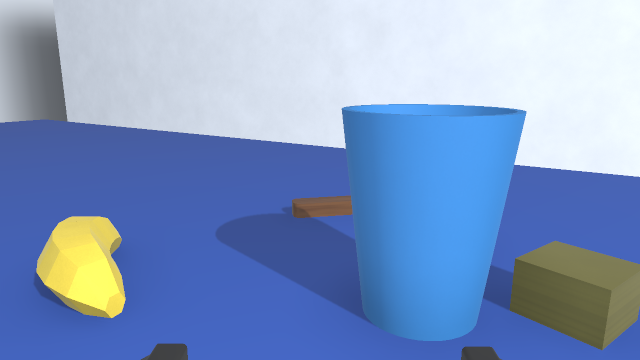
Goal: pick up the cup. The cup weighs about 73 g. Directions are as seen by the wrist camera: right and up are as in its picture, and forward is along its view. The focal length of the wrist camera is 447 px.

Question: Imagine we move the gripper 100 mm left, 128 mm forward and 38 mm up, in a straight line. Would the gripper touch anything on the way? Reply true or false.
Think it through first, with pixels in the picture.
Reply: Path of the gripper's tip: [323, 358] to [130, 188]
Height above the table: 47 mm to 56 mm
Nothing is in the way.
Answer: false

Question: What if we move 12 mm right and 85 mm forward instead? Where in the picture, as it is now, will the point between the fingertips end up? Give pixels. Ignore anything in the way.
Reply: [349, 279]
